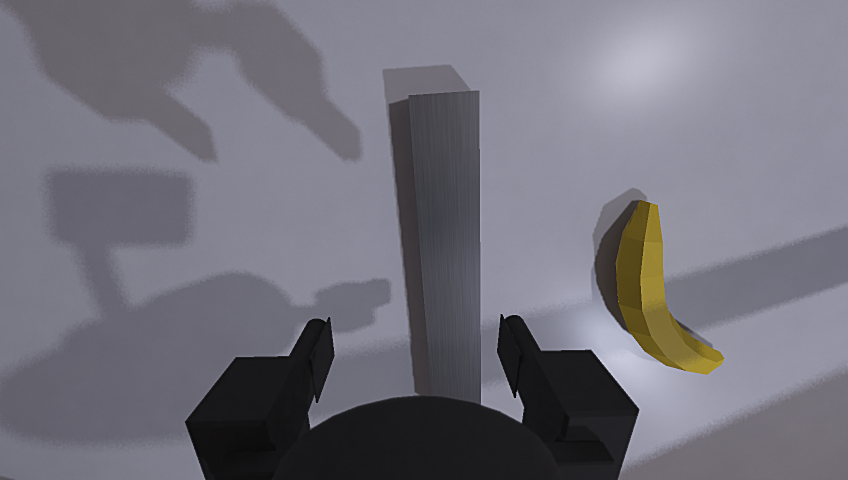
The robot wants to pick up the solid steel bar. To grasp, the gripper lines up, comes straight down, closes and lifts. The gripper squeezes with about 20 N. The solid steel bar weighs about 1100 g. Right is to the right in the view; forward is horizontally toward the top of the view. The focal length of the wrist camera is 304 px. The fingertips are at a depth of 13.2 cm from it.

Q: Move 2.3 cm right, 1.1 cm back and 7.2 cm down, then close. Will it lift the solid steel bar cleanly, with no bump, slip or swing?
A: Yes.

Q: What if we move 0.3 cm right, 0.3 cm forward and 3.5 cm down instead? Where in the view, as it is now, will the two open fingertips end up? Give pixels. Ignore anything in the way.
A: (354, 290) and (488, 288)
